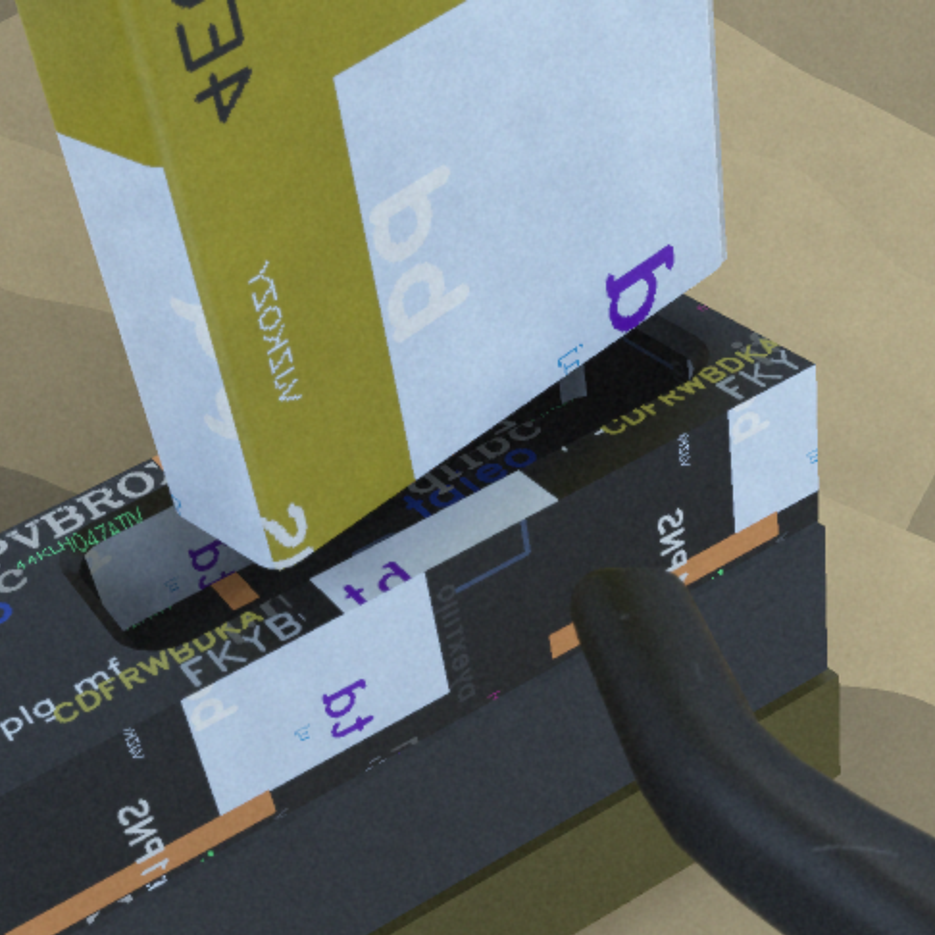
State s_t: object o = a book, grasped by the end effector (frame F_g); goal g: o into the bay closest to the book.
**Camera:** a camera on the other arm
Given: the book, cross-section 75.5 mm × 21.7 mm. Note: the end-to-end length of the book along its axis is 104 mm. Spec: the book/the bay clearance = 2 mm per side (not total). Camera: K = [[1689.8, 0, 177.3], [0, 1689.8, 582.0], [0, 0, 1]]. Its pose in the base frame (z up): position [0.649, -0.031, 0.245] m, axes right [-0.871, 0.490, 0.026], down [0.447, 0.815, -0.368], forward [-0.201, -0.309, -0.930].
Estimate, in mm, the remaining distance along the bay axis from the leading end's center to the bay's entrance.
6 mm

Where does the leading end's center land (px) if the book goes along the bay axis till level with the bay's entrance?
[464, 423]

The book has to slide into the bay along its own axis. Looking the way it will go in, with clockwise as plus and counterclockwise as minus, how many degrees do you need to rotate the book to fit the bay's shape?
+10.8°

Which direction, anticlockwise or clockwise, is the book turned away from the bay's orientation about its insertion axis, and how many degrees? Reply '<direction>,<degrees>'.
anticlockwise,10.8

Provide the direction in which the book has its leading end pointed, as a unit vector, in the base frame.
[0.00, 0.55, -0.84]

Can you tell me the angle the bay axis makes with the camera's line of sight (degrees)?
54.9 degrees

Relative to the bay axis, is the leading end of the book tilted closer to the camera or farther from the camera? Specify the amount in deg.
0.0 degrees

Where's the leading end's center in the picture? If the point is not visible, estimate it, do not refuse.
[456, 381]

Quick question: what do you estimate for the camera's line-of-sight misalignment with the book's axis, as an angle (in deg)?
56.7 degrees

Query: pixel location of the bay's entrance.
[383, 453]

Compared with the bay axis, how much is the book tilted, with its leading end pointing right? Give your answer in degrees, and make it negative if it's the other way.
0.0

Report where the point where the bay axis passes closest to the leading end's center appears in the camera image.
[374, 412]

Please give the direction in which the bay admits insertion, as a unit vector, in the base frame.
[0.00, 0.55, -0.84]

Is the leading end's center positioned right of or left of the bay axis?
Right

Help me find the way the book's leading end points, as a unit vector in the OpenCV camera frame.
[0.25, 0.75, 0.61]

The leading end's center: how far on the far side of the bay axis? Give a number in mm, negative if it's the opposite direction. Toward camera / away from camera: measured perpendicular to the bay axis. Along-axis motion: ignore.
3

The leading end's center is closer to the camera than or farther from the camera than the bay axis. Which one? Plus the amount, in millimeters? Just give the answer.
Farther, 3 mm
